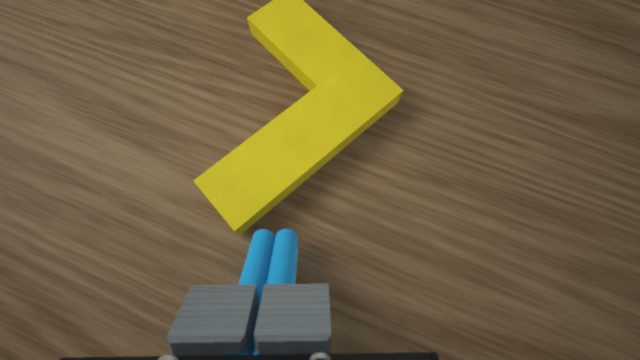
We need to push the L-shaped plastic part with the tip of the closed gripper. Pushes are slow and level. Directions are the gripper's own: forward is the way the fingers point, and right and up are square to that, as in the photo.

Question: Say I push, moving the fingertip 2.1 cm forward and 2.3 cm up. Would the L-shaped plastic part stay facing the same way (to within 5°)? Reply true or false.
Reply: false

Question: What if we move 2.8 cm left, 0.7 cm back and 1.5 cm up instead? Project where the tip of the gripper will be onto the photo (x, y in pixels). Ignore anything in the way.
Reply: [193, 222]
